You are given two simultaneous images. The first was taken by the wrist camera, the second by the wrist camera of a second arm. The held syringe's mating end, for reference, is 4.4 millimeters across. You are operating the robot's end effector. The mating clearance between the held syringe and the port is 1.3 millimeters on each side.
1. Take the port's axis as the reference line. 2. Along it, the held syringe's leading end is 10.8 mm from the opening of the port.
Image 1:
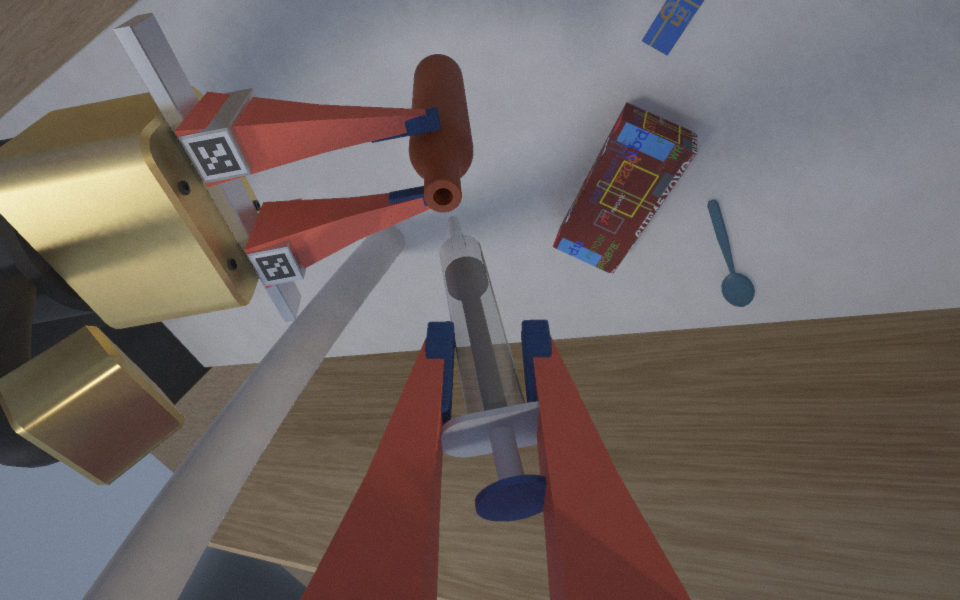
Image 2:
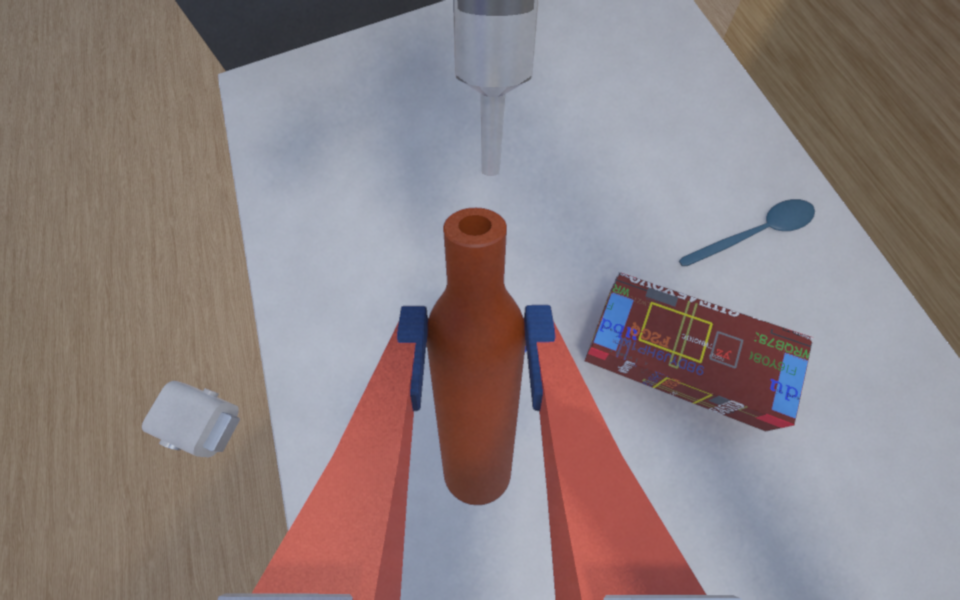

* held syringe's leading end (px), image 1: (453, 220)
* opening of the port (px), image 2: (474, 225)
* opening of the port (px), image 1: (443, 196)
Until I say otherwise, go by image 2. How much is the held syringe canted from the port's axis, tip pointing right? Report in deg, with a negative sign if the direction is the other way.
-0.7
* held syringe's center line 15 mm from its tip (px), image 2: (493, 91)
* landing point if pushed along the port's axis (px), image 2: (489, 217)
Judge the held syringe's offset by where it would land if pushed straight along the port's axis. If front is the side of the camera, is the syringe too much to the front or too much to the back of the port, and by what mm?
Too much to the back, 2.7 mm.
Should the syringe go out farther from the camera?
No
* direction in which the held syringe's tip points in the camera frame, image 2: [0.00, 0.75, 0.66]
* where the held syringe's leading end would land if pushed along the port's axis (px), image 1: (452, 203)
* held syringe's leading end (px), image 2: (490, 171)
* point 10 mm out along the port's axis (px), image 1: (443, 212)
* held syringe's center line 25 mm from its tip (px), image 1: (463, 266)
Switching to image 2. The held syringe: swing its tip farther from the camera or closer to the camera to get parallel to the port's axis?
farther
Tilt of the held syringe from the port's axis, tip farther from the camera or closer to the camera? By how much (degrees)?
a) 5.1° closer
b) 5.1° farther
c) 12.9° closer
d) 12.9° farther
a
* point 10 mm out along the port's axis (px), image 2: (474, 183)
